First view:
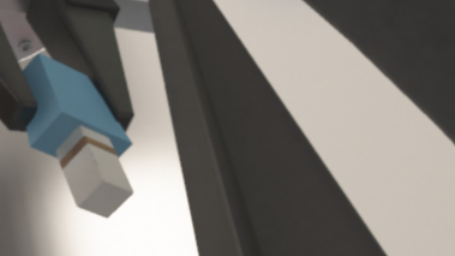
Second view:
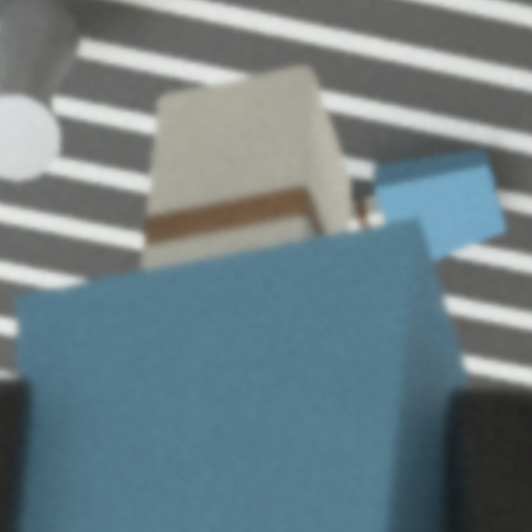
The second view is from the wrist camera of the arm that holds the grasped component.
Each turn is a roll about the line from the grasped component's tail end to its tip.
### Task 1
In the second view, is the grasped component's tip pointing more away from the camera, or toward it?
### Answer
Away
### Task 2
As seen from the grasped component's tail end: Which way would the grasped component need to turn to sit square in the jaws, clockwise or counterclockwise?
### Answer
Clockwise
